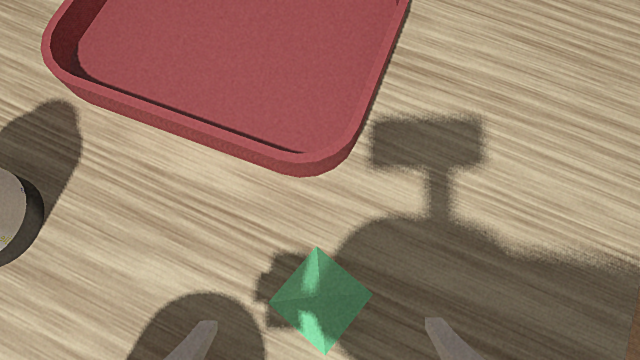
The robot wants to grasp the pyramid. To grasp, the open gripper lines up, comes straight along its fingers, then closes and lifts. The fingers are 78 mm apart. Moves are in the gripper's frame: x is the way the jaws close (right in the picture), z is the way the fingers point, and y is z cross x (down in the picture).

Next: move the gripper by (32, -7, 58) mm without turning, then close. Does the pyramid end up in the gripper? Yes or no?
No
